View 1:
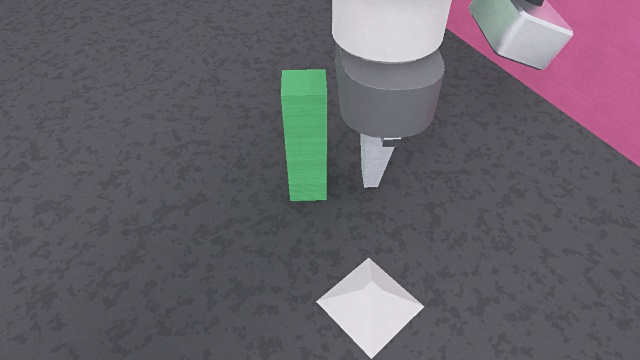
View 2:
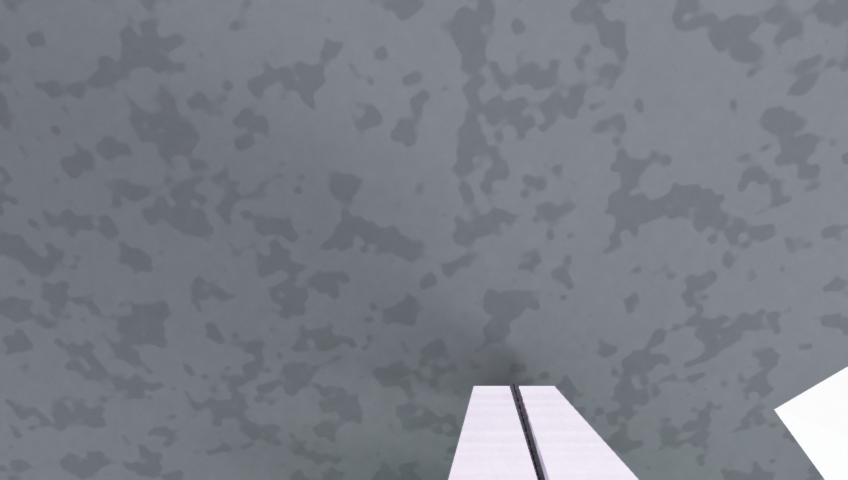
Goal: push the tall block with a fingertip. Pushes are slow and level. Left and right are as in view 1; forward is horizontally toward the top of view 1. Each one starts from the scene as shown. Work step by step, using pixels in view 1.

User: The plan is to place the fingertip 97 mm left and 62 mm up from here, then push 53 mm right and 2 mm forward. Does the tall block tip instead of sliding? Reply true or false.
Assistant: Center of mass: (306, 141)
Path: (209, 107) to (301, 104)
The push is 68 mm up, and the edge of the base is 12 mm past the center of mass.
Tipping takes table friction over about 0.2, and most tables have more.
Answer: true

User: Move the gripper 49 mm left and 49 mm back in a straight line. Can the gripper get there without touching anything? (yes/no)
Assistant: Path of the gripper's tip: (369, 179) to (294, 239)
Height above the table: 6 mm to 6 mm
After 9 mm, the body of the gripper hits the tall block at (327, 94).
Answer: no
